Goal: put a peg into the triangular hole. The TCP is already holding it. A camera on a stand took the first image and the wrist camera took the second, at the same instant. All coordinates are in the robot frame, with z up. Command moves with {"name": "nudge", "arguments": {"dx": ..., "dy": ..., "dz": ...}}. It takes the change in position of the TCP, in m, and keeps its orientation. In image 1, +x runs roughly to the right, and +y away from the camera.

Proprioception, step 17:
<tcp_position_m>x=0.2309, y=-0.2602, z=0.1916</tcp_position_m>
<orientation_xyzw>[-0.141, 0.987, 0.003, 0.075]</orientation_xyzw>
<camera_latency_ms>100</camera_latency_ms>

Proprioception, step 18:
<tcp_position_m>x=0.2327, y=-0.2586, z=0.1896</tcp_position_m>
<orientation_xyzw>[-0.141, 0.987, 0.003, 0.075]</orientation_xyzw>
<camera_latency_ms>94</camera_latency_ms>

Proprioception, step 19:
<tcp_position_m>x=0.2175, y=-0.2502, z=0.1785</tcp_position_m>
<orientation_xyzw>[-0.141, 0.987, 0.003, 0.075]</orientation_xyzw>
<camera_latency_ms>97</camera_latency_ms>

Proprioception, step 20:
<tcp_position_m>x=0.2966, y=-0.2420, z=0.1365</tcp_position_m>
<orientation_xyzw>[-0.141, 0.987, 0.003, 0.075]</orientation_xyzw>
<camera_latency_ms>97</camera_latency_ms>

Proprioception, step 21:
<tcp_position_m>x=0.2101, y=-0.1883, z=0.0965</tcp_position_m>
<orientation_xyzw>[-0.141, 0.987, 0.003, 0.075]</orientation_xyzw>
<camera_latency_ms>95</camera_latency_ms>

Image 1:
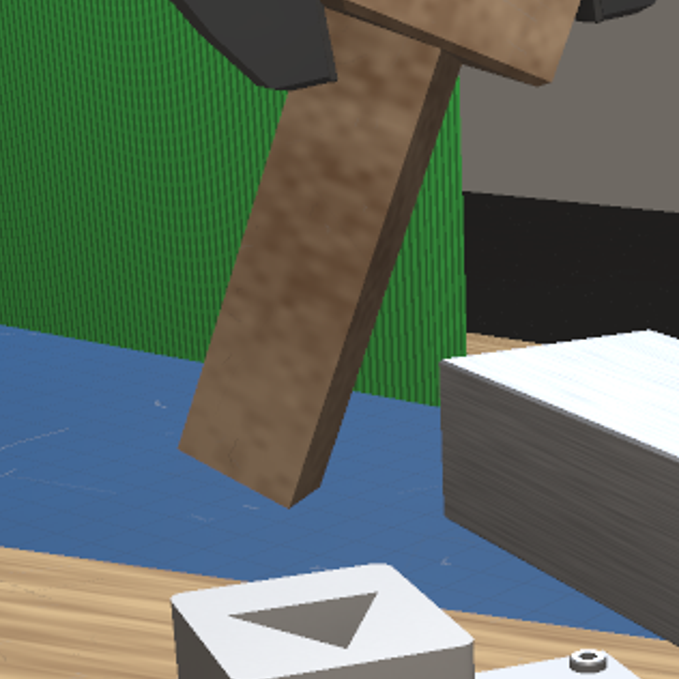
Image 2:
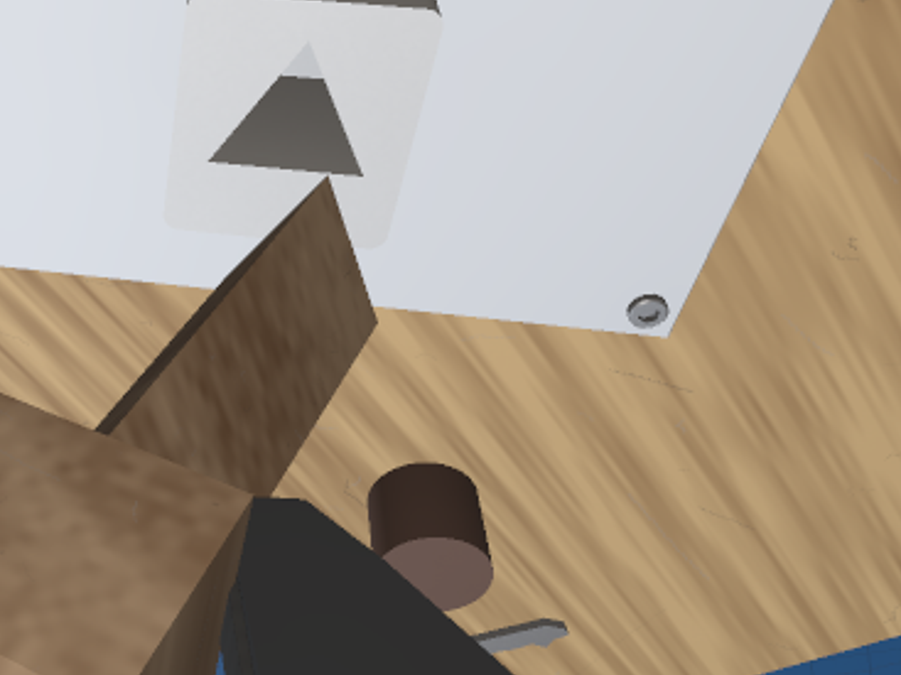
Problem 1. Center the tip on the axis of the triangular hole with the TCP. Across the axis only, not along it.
{"name": "nudge", "arguments": {"dx": 0.0055, "dy": -0.0075, "dz": 0.0000}}
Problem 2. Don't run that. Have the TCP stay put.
{"name": "nudge", "arguments": {"dx": 0.0000, "dy": 0.0000, "dz": 0.0000}}
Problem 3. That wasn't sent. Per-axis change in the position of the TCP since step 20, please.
x=-0.0865, y=0.0537, z=-0.0400
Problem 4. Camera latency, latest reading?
95 ms
